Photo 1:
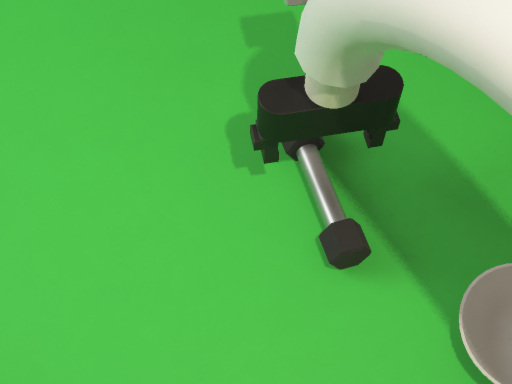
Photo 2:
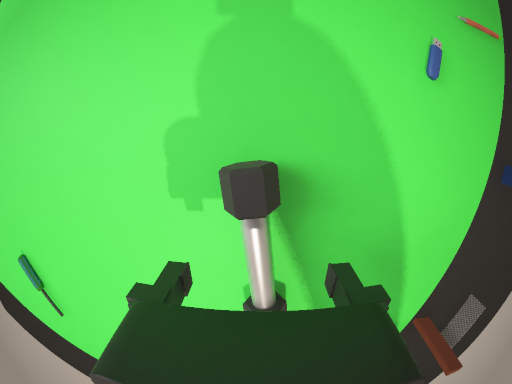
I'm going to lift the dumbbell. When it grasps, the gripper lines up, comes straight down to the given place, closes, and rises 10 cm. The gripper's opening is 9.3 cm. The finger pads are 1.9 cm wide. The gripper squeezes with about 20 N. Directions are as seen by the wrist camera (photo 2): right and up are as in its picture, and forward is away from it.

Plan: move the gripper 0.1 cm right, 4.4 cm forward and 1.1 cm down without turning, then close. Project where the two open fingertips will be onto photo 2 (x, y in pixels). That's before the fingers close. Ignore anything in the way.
(207, 266) and (311, 267)

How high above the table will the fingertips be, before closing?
2.6 cm

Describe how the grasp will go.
It slips out of the fingers as they lift.

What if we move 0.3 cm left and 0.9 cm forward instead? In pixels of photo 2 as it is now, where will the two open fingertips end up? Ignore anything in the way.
(190, 268) and (318, 269)
